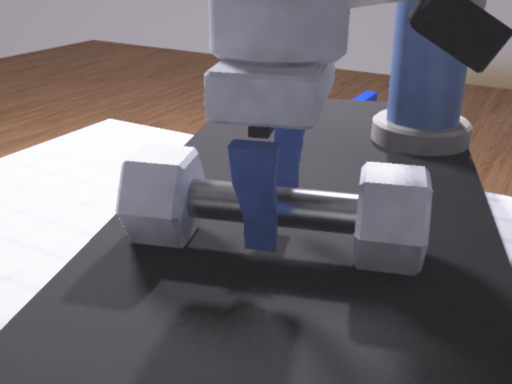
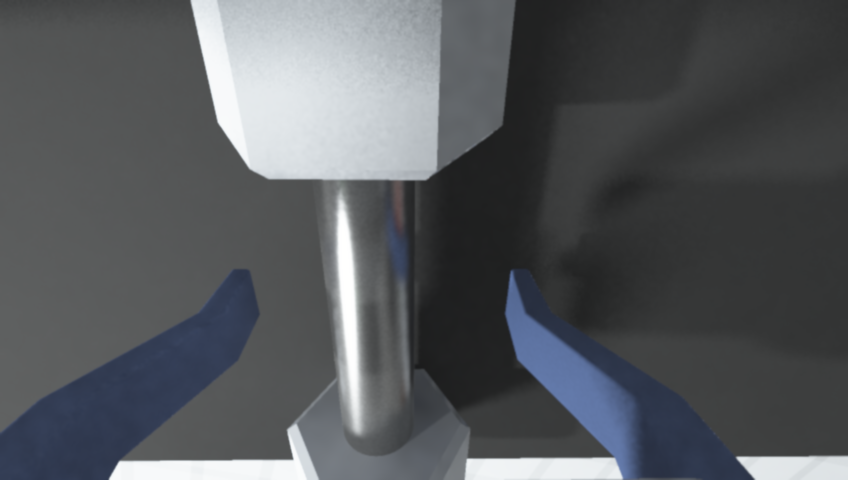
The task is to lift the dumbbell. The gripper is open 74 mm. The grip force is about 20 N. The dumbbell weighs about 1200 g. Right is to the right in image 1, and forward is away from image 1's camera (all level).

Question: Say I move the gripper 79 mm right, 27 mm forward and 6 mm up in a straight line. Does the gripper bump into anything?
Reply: Yes
